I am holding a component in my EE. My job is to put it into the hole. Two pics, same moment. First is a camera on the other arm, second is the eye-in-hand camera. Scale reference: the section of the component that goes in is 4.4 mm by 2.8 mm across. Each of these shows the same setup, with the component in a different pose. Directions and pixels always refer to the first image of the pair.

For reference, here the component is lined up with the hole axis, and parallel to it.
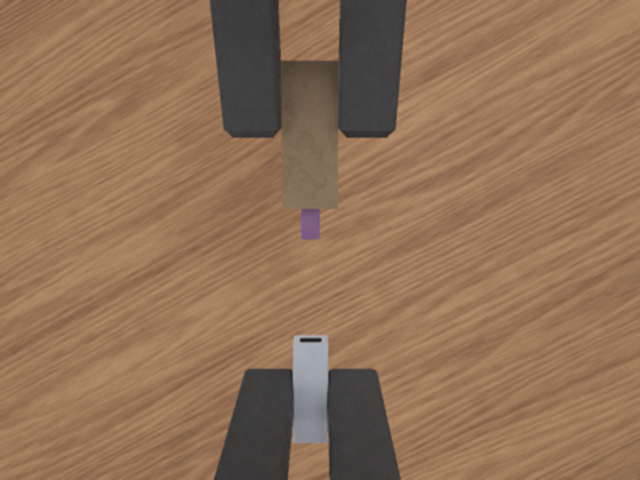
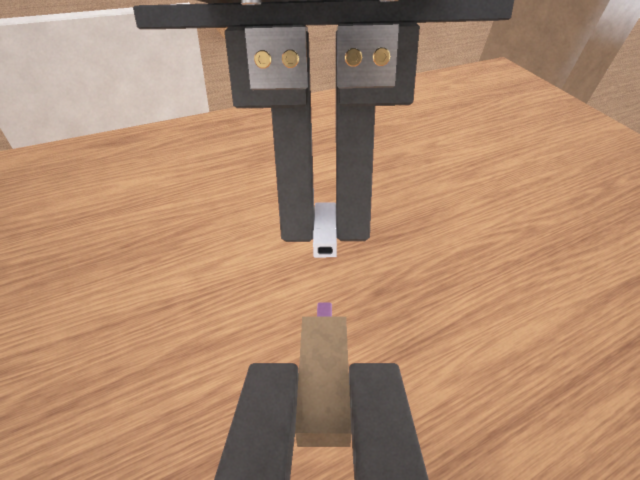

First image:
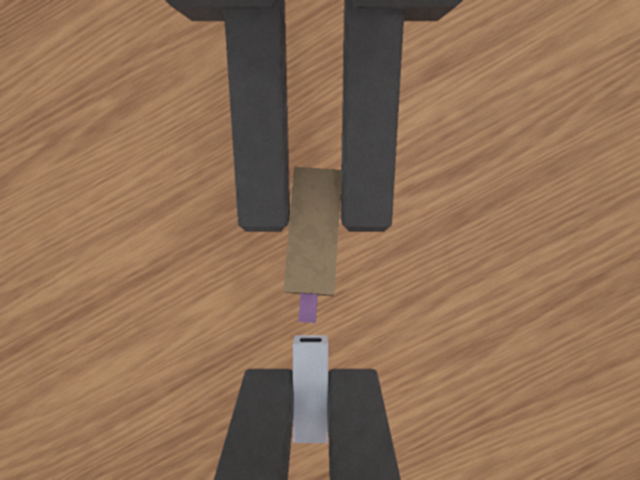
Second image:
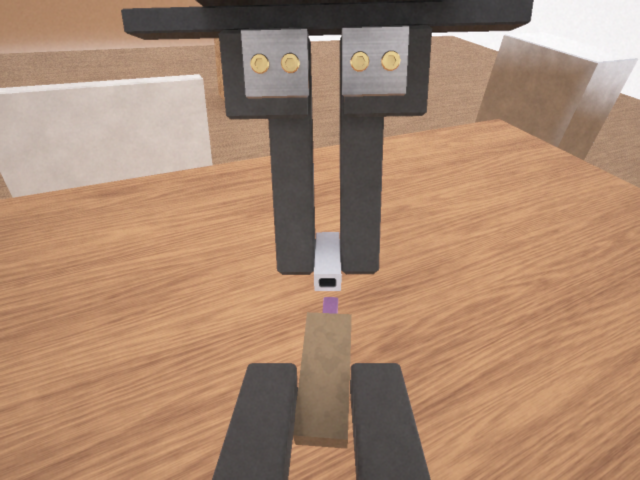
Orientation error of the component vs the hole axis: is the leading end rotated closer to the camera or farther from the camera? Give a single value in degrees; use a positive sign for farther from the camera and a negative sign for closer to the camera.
-16
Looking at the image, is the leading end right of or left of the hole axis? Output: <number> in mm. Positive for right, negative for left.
-0.9
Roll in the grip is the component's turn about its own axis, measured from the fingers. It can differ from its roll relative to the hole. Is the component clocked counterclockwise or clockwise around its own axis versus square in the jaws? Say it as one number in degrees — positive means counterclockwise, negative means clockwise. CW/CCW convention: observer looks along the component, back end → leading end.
1

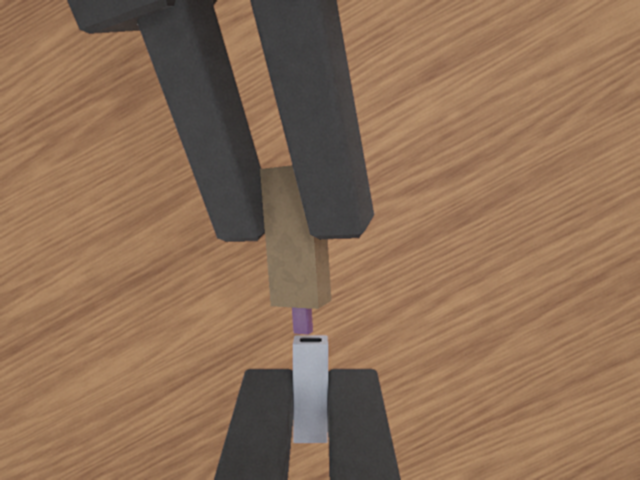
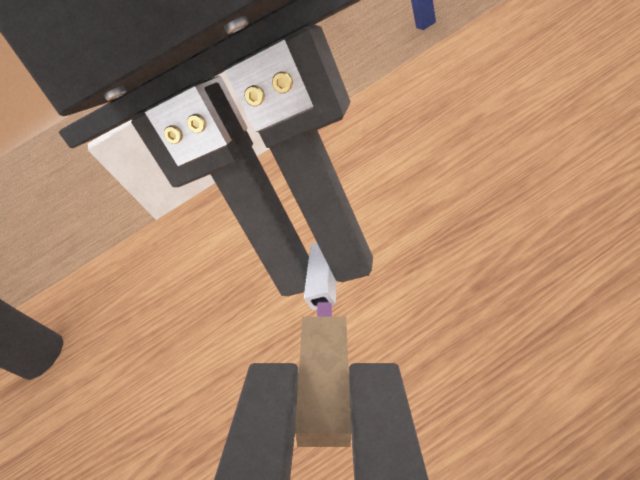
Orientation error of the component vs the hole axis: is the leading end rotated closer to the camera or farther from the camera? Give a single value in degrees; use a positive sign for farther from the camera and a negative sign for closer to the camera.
0
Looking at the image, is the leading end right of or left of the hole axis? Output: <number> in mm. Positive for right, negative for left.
-1.8
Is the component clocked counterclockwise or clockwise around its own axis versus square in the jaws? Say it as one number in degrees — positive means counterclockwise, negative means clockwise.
0

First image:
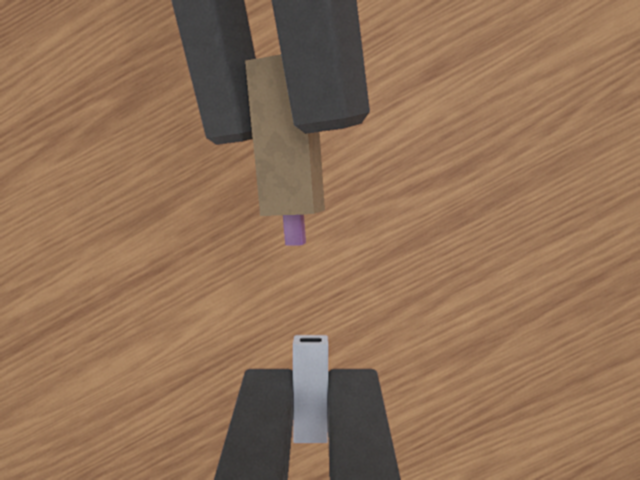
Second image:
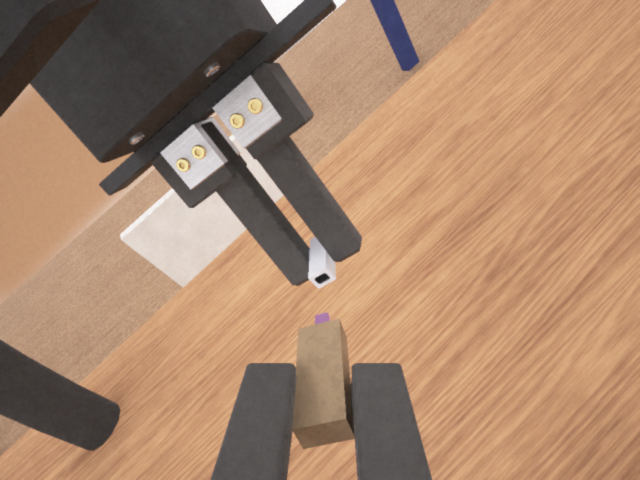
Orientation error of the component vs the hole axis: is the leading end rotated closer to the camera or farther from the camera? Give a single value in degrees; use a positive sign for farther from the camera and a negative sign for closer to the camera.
4
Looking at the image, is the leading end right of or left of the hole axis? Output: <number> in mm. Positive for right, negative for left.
-3.4
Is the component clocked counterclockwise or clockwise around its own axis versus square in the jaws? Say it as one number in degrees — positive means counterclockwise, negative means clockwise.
17

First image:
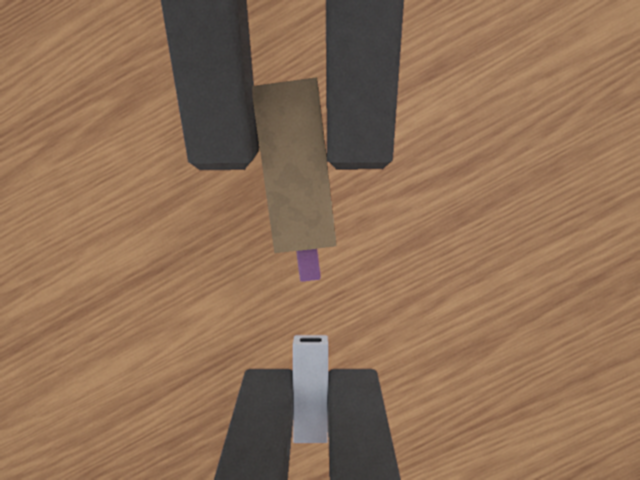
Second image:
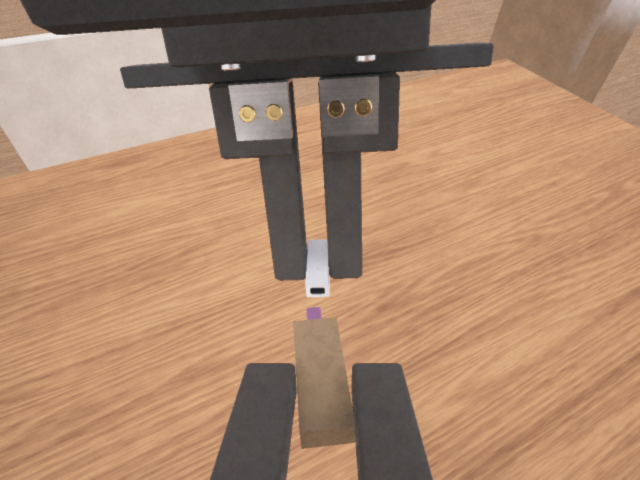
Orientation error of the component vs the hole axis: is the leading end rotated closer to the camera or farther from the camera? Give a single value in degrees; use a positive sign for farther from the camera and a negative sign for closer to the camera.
4
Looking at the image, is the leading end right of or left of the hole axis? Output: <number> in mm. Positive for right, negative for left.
0.0
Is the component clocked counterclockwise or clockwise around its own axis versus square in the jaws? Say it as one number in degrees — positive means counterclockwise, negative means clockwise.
0
